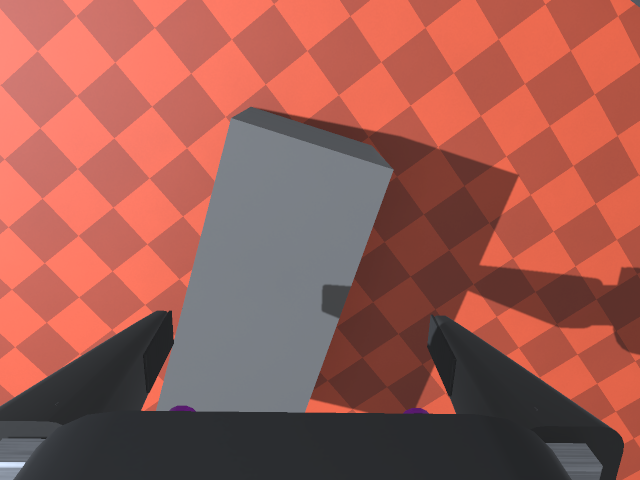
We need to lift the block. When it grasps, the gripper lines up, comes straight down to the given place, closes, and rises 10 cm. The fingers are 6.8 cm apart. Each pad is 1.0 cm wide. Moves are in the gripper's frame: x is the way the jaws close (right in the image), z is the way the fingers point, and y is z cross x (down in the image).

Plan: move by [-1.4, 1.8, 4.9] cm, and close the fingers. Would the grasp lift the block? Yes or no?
Yes

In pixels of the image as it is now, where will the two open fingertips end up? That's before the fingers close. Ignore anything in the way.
[172, 306] and [356, 309]

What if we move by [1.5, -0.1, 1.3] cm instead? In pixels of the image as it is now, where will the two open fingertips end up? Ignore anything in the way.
[235, 304] and [468, 308]

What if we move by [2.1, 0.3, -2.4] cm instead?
[243, 395] and [545, 398]

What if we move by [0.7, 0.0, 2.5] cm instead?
[216, 289] and [433, 293]

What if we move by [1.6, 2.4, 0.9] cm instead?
[239, 386] and [466, 389]

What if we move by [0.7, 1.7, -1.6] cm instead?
[191, 419] and [466, 421]

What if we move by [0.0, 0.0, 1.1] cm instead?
[182, 308] and [420, 312]
